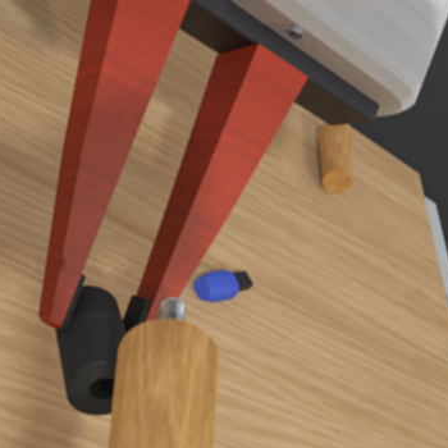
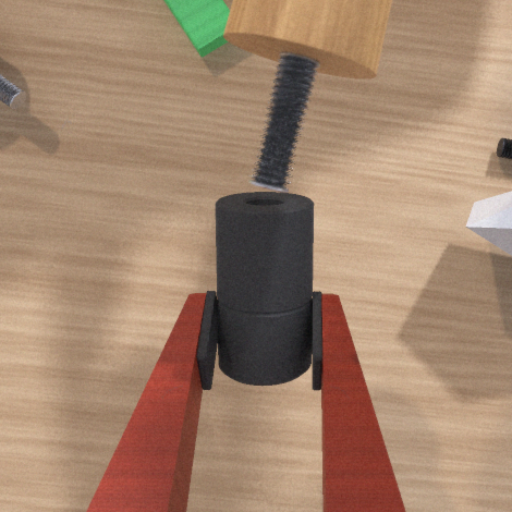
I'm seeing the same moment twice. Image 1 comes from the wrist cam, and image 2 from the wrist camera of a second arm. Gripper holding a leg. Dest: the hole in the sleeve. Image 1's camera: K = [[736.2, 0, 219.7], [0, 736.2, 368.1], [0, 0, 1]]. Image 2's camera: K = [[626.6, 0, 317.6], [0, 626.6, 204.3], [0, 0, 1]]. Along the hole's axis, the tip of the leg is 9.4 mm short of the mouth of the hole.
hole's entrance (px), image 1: (103, 390)
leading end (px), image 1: (173, 307)
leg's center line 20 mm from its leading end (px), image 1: (168, 364)
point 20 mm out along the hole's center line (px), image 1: (116, 445)
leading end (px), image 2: (268, 187)
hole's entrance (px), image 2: (264, 200)
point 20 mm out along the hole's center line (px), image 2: (264, 97)
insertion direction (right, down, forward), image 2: [-0.02, 0.98, 0.21]
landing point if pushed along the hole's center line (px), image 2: (268, 252)
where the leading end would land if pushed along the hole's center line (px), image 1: (164, 284)
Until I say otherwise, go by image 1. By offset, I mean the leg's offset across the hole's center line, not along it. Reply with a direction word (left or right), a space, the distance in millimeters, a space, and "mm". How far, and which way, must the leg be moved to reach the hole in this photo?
left 22 mm
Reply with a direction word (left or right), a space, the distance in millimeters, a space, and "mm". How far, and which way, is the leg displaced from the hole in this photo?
right 22 mm
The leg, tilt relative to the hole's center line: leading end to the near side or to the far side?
far side
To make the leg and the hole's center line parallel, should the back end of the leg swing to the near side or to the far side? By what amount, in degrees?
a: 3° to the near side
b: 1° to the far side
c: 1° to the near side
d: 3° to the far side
d
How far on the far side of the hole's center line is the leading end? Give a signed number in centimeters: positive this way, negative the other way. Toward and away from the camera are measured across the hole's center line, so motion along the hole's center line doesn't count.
-2.8
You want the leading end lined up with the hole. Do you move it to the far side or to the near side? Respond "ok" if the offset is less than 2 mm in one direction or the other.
far side
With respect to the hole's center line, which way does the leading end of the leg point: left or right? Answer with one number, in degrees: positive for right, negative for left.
15
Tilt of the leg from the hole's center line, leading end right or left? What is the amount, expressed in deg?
right, 15°
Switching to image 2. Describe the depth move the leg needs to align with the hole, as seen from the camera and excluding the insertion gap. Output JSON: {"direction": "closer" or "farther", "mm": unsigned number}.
{"direction": "farther", "mm": 35}
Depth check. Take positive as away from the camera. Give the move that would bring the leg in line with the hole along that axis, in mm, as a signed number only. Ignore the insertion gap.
+35
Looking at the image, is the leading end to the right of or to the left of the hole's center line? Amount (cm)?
right, 0.1 cm
